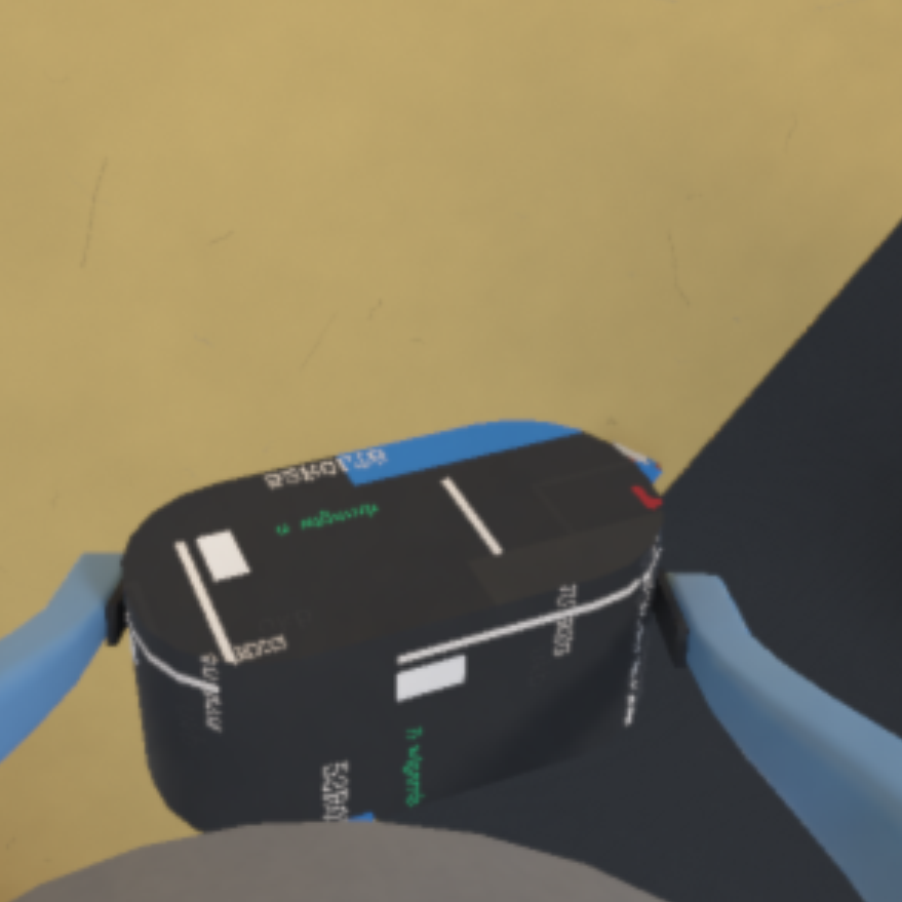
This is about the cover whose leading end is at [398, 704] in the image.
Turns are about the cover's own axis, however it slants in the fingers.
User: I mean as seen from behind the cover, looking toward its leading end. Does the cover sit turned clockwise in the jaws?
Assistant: No
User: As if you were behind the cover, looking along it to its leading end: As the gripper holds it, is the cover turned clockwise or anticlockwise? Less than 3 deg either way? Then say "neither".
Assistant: Anticlockwise
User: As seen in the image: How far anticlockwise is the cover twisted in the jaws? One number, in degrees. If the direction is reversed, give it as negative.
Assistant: +24
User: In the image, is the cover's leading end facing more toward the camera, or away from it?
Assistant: Away
